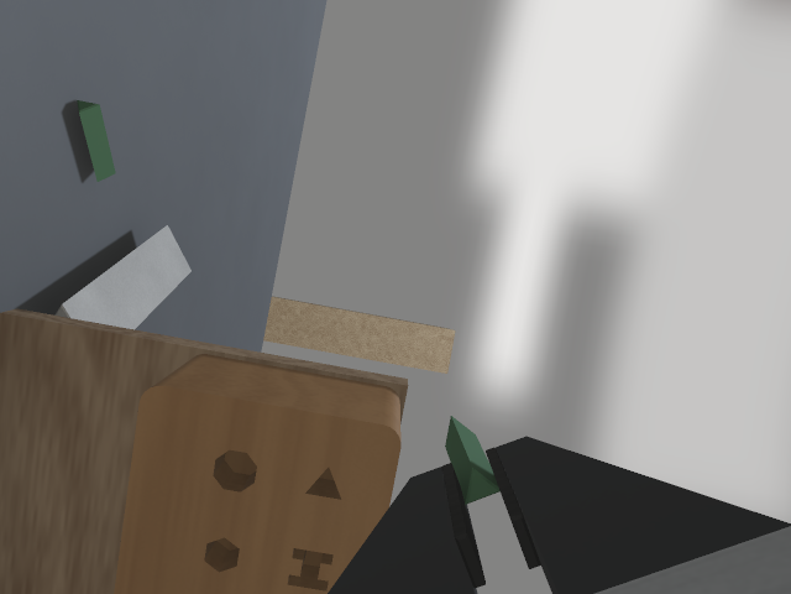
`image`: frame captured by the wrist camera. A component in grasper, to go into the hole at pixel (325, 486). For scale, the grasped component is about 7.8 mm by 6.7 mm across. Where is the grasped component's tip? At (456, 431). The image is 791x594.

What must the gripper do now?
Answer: Swing the component's tail end 3° left, pivoting on its tip. Twist it 31° clockwise, as seen from its tail end. Shift the component 32.1 mm left and 19.4 mm away from the camera. Then slide it straight in.
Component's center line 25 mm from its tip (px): (476, 478)
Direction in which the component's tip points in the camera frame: [-0.07, -0.17, 0.98]
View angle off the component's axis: 23°
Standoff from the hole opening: 10.1 mm
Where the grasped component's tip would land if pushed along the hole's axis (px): (453, 417)
